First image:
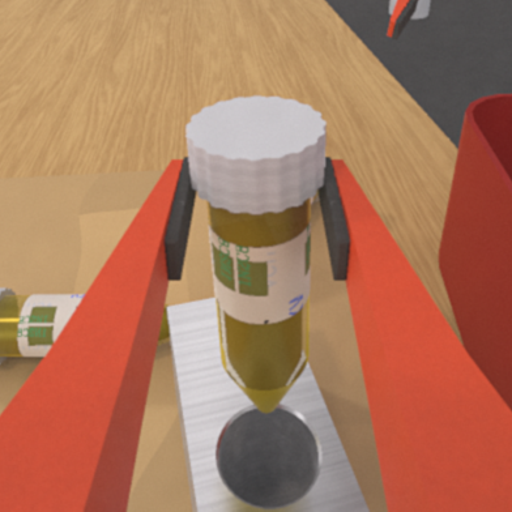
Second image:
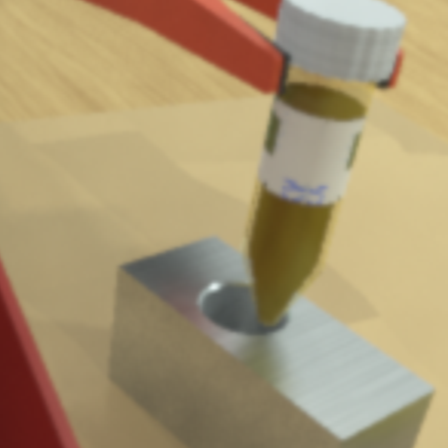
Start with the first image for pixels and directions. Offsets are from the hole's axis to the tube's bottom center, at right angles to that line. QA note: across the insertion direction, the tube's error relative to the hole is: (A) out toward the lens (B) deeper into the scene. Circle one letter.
B
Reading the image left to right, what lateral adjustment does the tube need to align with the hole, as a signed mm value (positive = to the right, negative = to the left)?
+1 mm
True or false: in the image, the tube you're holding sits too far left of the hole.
True
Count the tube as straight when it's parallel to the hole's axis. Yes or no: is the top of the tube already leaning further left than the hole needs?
yes
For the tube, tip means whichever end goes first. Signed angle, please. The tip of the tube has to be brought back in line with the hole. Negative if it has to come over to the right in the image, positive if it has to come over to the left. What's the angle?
2°
